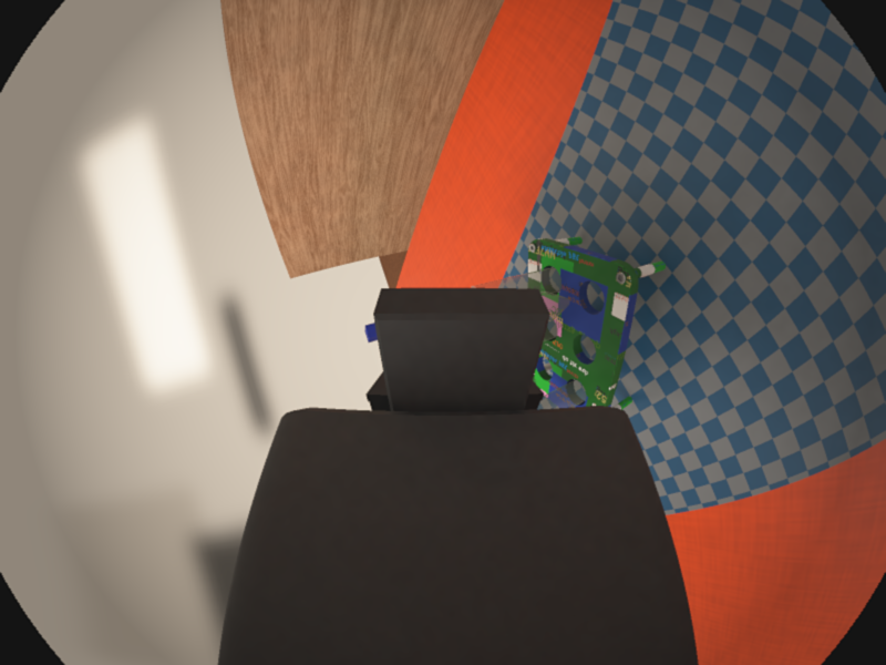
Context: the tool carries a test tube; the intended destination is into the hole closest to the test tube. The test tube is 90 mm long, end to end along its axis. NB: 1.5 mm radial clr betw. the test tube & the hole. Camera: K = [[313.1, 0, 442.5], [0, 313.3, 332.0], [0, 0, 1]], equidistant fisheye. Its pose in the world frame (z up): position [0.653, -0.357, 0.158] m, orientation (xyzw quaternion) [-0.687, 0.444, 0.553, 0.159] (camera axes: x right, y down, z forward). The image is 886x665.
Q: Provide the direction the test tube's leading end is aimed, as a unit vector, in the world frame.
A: [0.00, -0.08, -1.00]

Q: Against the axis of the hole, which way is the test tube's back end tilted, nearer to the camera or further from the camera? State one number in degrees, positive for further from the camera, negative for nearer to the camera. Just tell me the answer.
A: 3

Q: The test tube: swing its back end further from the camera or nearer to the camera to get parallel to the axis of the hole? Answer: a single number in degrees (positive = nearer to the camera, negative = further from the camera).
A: 3

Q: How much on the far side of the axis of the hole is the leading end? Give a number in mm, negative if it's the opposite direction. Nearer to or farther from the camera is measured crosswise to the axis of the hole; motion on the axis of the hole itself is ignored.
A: 5.6

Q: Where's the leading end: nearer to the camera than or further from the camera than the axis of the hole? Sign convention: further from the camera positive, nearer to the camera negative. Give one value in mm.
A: 5.6

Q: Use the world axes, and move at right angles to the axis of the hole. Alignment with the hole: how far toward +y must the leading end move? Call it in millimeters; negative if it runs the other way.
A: -5.4

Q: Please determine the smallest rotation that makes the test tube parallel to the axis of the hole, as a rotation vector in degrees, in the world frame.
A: [5, 0, 0]
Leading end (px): (567, 301)
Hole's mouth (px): (591, 297)
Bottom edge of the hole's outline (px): (596, 314)
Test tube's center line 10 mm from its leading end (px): (551, 305)
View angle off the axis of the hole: 42 degrees
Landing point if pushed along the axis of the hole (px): (582, 296)
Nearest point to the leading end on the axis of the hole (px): (576, 302)
